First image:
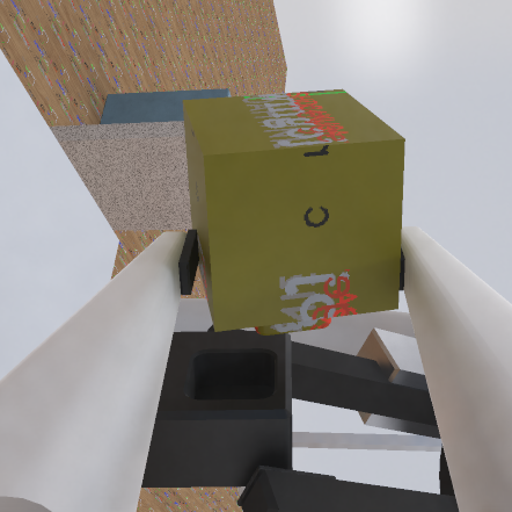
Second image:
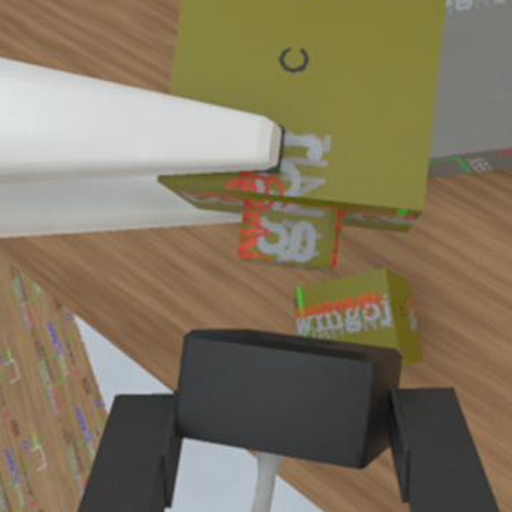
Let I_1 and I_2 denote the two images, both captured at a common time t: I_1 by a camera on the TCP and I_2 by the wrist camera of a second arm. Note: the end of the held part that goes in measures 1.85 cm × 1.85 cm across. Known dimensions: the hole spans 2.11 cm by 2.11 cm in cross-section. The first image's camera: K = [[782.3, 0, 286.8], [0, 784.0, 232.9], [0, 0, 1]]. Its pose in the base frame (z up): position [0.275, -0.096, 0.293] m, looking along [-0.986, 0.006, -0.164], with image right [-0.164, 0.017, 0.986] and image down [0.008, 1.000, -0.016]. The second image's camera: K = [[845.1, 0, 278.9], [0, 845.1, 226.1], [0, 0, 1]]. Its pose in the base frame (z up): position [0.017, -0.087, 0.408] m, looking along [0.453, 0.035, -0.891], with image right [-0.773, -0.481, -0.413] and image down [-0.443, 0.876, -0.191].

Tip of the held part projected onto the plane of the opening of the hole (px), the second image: (279,341)
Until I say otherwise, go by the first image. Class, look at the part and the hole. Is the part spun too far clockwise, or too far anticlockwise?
anticlockwise
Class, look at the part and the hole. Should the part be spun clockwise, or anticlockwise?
clockwise
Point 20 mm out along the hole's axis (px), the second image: (295,242)
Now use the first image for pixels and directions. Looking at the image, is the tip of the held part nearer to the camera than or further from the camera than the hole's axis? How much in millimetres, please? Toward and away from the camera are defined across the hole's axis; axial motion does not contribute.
Further, 3 mm
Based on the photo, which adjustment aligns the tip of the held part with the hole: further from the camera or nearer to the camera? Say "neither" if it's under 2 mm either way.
Nearer
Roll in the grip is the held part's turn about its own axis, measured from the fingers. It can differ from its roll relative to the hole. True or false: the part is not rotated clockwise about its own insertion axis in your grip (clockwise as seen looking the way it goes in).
True
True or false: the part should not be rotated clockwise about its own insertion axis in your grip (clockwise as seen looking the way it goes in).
False
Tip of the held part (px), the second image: (288,265)
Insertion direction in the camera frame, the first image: [0.01, 0.92, 0.39]
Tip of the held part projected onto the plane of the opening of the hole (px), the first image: (288,364)
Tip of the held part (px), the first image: (287,314)
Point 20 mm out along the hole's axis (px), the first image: (228,301)
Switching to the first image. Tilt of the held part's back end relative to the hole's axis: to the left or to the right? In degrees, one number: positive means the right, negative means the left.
-0.5
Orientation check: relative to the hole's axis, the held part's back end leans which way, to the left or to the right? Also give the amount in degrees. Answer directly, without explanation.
Left, 0.5°
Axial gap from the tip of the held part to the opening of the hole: 15 mm
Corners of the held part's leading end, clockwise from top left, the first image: (246,301), (313,293), (331,327), (258,336)
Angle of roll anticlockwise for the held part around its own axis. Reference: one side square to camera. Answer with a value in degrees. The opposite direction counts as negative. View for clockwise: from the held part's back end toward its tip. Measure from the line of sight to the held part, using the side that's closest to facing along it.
+11.3
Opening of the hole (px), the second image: (283,338)
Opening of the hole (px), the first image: (232,372)
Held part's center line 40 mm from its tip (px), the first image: (283,157)
